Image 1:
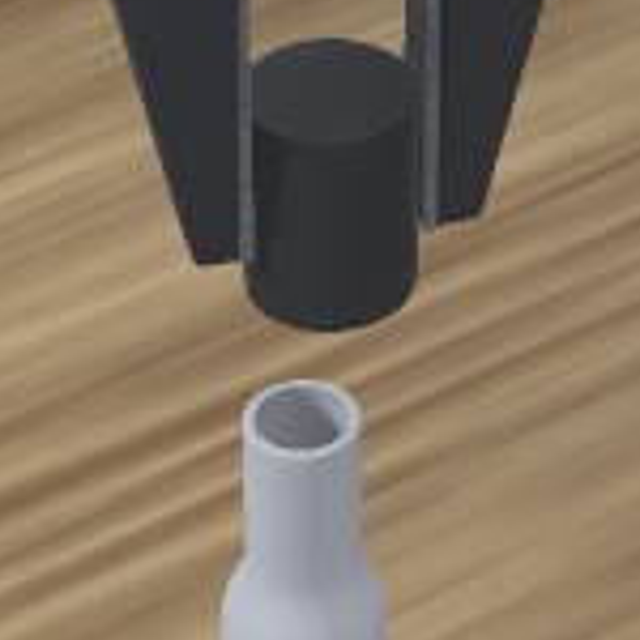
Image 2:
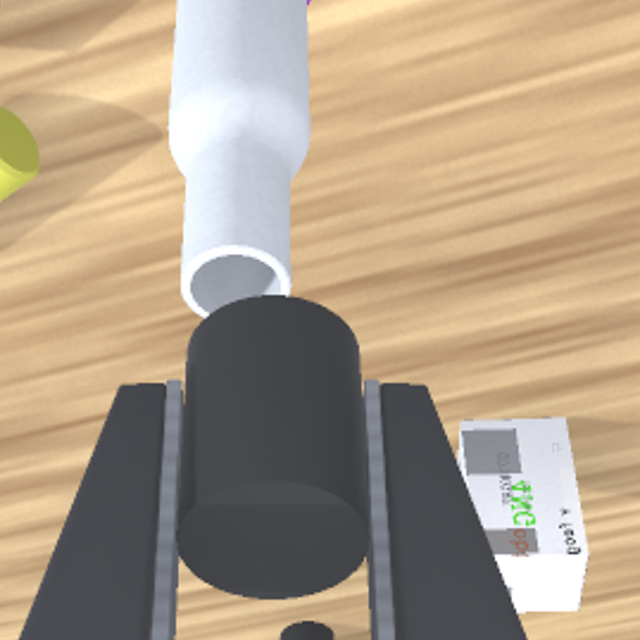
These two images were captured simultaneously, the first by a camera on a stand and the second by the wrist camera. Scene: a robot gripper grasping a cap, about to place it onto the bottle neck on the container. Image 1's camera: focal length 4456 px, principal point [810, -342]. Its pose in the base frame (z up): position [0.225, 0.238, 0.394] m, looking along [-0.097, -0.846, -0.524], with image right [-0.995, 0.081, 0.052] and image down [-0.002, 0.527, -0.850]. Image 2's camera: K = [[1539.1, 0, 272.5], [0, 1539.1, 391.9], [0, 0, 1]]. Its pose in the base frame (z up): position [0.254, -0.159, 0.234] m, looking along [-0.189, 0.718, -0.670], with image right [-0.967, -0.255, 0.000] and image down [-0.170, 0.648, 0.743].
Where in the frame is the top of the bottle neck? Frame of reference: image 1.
[302, 417]
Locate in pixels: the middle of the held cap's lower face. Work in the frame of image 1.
[330, 279]
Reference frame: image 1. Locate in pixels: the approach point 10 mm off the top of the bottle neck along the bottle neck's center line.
[301, 329]
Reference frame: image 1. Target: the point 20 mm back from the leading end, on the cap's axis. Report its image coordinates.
[328, 93]
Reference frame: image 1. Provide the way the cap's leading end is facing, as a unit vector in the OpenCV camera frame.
[-0.04, 0.86, 0.51]
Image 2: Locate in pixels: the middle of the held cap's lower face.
[273, 355]
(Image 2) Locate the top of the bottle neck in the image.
[235, 288]
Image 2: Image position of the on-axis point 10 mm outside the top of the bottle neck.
[233, 366]
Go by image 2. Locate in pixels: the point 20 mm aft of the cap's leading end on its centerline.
[272, 539]
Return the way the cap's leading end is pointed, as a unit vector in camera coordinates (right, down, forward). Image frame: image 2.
[0.00, -0.73, 0.68]
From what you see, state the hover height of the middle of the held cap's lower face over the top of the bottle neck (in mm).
12.0 mm
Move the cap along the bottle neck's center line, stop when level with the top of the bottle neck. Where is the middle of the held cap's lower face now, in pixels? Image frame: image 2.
[273, 260]
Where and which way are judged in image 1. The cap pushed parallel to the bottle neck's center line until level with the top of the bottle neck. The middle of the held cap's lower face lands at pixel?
[331, 385]
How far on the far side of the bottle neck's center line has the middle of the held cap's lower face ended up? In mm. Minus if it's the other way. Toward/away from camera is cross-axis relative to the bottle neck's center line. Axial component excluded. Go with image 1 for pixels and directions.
4.2
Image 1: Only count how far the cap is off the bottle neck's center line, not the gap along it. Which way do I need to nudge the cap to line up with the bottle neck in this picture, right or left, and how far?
Left, 2.6 mm
